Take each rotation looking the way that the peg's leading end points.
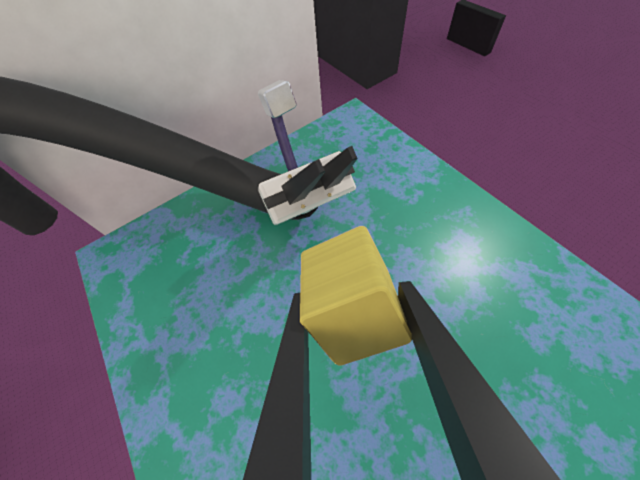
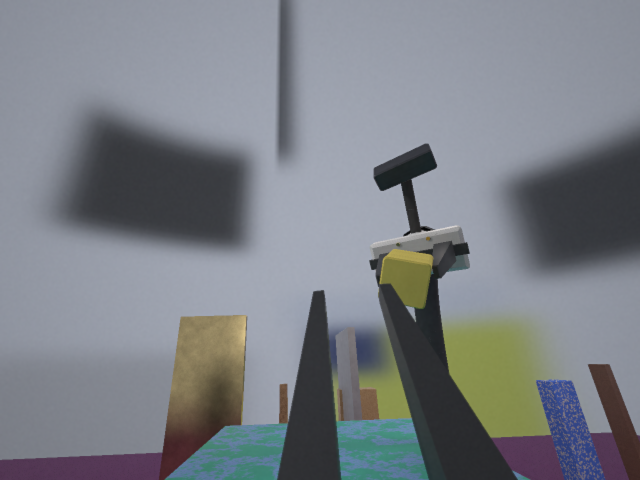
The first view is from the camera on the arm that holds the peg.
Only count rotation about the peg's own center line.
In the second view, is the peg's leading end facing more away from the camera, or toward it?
Toward
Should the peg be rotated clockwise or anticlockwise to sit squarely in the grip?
Clockwise
